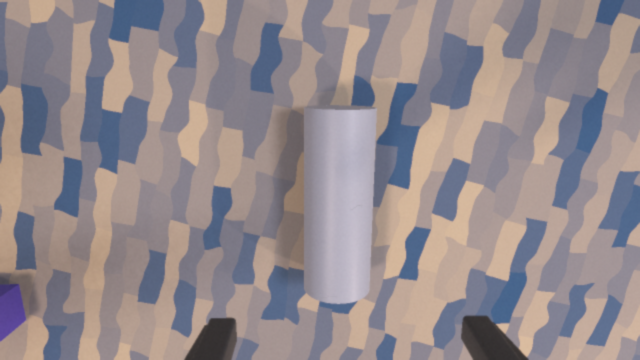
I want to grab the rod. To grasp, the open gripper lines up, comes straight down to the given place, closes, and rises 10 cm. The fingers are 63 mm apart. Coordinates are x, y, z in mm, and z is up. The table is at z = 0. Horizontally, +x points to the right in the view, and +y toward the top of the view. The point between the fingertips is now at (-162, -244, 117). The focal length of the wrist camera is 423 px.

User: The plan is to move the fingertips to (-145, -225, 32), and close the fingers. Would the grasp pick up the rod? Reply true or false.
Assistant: false
